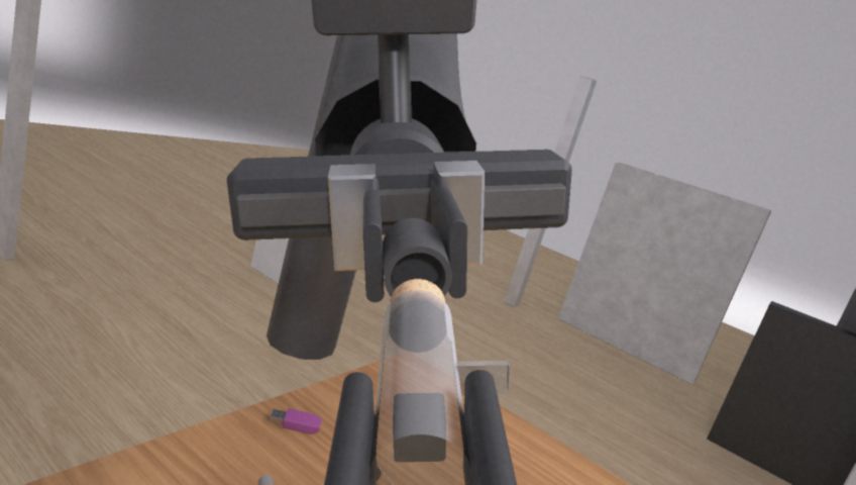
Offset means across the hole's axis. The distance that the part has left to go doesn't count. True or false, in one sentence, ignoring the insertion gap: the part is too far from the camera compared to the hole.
True, it is too far from the camera.
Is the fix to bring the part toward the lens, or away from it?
Toward the lens, 1.5 mm.
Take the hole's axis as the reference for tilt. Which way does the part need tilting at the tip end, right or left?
Left
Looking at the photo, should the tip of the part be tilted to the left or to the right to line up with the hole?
To the left.
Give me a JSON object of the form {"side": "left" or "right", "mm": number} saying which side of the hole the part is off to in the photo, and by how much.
{"side": "left", "mm": 1.4}
